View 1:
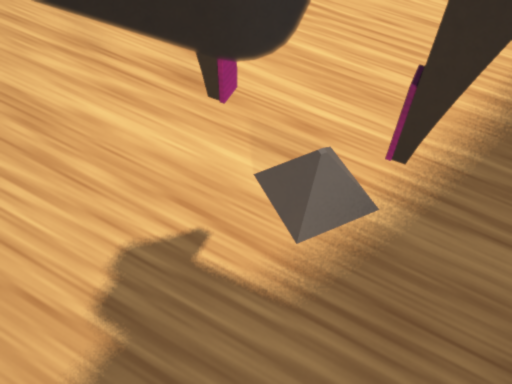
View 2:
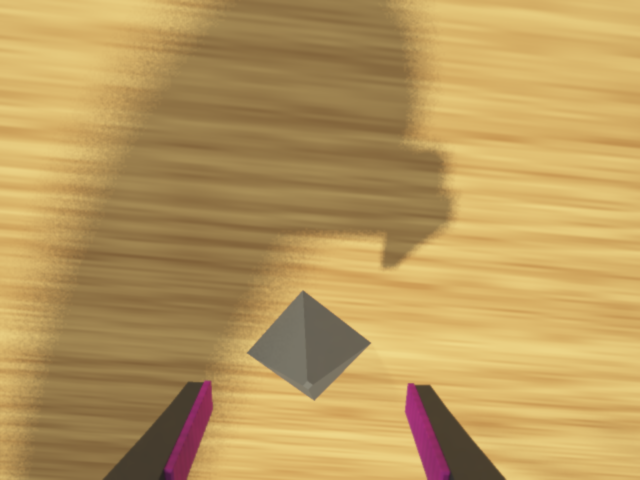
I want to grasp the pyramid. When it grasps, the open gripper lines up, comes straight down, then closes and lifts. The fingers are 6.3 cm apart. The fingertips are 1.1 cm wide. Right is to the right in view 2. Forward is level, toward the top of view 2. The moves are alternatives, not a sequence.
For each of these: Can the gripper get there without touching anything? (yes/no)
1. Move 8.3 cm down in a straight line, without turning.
no
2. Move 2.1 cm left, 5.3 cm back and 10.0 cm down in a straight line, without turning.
no
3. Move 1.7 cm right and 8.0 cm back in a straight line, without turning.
yes
